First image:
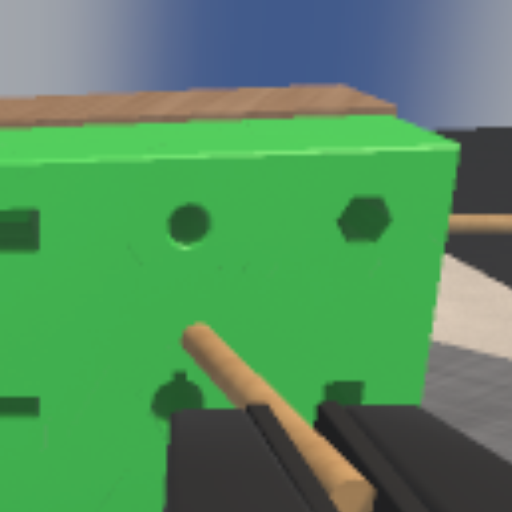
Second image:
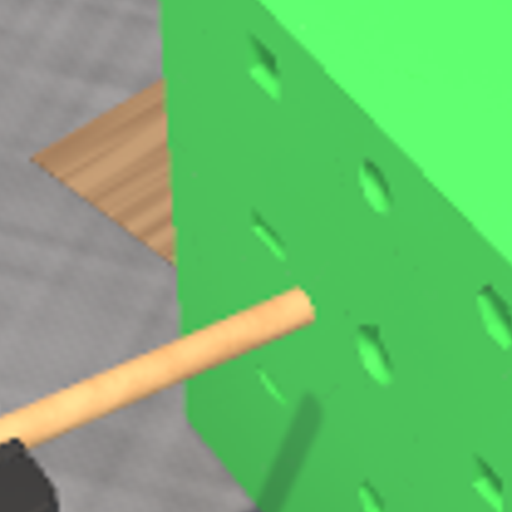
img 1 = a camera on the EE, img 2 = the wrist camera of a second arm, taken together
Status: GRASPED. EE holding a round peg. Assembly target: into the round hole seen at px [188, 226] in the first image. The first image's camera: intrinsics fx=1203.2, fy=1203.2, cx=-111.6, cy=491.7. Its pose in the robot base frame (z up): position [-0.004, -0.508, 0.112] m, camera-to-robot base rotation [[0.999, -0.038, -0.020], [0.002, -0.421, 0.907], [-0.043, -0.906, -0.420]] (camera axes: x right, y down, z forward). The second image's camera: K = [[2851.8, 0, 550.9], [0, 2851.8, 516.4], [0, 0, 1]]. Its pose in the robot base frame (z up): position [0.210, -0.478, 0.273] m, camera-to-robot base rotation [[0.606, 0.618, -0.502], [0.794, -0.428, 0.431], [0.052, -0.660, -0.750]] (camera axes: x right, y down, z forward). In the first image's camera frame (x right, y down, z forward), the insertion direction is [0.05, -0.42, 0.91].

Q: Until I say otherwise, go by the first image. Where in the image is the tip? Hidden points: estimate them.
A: (197, 339)
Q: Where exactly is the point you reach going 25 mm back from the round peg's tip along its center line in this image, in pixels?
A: (254, 398)
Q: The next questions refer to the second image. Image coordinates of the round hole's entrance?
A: (375, 186)
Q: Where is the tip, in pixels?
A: (302, 306)
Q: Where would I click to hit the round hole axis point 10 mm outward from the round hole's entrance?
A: (290, 221)
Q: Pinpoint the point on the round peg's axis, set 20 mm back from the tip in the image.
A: (138, 379)
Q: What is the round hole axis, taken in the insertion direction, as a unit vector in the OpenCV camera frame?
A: [0.82, -0.40, 0.41]
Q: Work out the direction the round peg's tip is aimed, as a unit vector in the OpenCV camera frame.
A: [0.78, -0.40, 0.48]
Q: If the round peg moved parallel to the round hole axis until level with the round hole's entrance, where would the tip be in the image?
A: (375, 275)
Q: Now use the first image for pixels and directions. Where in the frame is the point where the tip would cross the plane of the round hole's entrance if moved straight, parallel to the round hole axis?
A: (184, 318)
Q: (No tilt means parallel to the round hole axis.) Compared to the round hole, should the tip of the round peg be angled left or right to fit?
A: Right.
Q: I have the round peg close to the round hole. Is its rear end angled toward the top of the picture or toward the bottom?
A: Top
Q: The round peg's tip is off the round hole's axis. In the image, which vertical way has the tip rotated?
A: Down
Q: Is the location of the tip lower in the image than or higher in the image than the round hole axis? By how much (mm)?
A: 12.3 mm lower
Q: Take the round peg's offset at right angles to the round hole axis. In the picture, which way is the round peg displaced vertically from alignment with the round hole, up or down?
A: Down
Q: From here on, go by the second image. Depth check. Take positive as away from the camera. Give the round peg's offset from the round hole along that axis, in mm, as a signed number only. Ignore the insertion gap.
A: +9.0
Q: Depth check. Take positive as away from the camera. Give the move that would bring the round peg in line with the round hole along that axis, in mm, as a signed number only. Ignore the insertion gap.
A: -9.0
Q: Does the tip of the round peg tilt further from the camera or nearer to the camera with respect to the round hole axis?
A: further
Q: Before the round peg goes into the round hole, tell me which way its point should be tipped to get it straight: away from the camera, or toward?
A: Toward
